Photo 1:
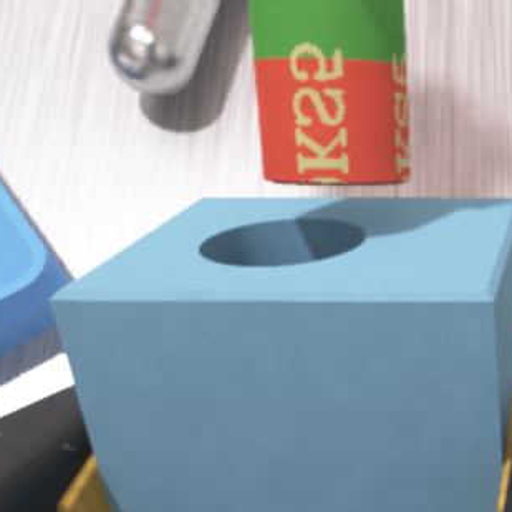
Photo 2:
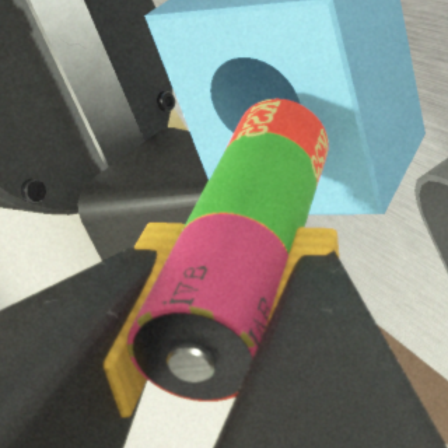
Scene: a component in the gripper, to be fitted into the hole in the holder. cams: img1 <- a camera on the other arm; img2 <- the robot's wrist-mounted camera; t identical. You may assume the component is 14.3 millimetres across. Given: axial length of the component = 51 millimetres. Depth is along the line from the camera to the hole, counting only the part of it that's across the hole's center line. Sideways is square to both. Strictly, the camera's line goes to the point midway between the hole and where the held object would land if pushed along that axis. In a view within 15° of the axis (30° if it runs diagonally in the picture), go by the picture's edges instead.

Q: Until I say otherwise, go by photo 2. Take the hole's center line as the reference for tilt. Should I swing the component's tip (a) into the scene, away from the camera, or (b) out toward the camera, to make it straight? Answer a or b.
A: b
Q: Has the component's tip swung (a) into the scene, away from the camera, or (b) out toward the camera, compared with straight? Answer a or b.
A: a
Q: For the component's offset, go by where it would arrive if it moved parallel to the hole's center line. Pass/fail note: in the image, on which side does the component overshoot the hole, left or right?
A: Right
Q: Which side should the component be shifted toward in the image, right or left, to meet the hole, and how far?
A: Left, 7 mm
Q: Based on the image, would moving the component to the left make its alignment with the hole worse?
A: No
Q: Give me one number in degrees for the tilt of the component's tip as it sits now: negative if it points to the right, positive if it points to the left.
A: +7°
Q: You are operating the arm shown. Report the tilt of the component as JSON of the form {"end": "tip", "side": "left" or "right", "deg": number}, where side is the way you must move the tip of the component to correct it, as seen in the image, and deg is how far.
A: {"end": "tip", "side": "right", "deg": 7}
